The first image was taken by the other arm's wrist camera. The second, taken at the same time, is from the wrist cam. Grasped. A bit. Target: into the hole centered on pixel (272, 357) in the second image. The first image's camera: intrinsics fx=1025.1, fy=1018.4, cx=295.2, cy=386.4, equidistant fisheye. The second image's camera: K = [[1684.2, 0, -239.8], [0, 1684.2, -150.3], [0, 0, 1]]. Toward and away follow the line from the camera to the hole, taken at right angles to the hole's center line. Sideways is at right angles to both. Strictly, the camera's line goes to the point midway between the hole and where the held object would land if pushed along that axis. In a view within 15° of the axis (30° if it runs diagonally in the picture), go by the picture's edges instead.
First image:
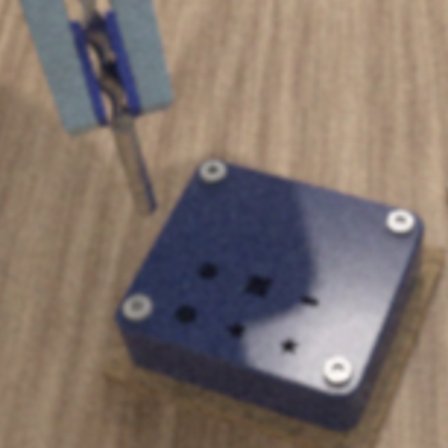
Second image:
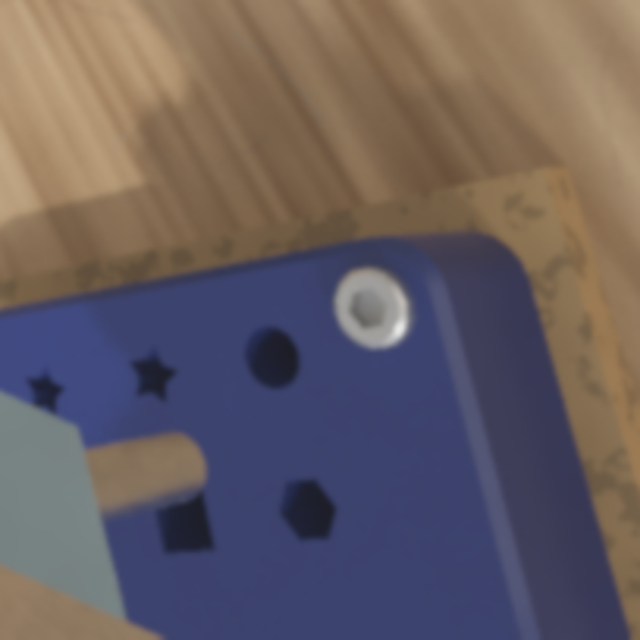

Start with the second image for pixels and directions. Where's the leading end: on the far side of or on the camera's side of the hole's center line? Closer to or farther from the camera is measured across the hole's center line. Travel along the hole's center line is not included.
camera's side

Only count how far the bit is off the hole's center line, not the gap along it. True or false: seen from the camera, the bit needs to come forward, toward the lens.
False

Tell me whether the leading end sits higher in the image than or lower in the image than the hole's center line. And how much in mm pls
6 mm lower

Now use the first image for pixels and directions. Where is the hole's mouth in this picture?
[186, 314]

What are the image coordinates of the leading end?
[147, 208]

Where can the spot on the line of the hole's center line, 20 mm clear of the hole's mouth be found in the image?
[171, 262]

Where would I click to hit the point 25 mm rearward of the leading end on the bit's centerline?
[122, 124]

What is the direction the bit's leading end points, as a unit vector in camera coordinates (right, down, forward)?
[0.06, 0.47, 0.88]

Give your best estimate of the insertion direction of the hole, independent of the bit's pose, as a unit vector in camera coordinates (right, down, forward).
[0.06, 0.47, 0.88]

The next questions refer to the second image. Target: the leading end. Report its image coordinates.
[179, 465]

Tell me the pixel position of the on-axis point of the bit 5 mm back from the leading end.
[139, 474]

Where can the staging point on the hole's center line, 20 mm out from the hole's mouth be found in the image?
[138, 378]

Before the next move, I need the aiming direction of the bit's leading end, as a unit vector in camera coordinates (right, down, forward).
[0.71, 0.13, 0.69]

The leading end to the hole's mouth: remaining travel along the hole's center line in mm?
27 mm

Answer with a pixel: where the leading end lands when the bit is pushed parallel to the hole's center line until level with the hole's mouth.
[367, 423]

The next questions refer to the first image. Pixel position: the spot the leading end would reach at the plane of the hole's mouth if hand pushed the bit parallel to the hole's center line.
[168, 284]
